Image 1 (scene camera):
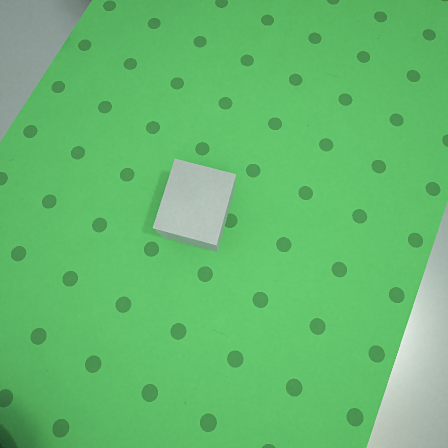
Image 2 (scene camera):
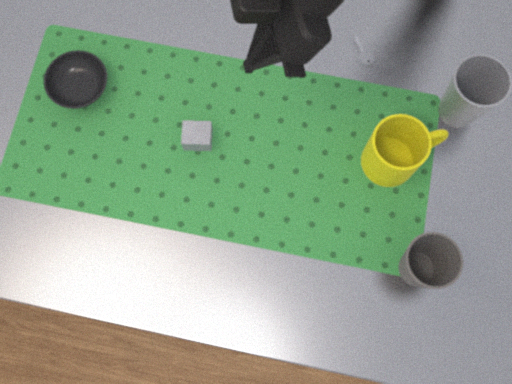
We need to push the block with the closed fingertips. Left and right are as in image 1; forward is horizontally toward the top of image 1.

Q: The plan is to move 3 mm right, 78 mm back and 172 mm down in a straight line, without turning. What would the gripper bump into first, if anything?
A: The block
